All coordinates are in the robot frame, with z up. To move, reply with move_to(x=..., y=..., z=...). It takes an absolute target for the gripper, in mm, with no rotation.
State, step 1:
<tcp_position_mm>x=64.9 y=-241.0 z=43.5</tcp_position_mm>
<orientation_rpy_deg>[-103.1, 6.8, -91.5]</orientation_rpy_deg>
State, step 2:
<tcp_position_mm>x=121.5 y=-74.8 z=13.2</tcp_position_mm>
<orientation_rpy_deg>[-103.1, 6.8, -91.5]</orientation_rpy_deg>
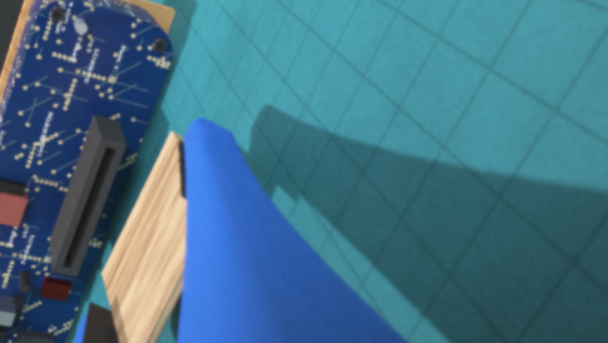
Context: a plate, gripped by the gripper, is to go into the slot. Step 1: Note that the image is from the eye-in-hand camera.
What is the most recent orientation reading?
[-103.1, 6.8, -91.5]
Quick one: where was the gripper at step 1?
x=64.9 y=-241.0 z=43.5
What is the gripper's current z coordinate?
13.2 mm
